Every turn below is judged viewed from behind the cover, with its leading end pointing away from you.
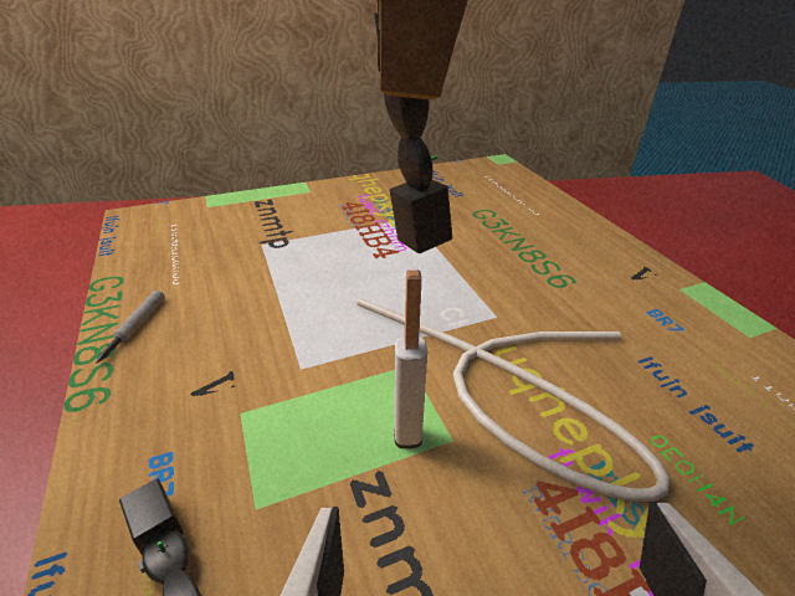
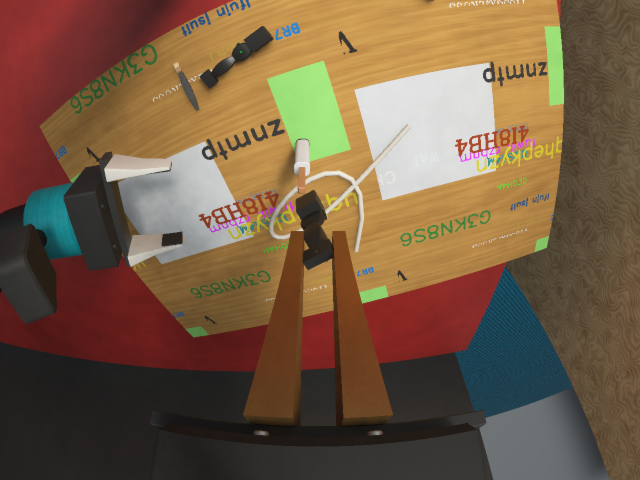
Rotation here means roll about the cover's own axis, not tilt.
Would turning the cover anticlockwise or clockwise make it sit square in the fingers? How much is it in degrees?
Clockwise, 28°
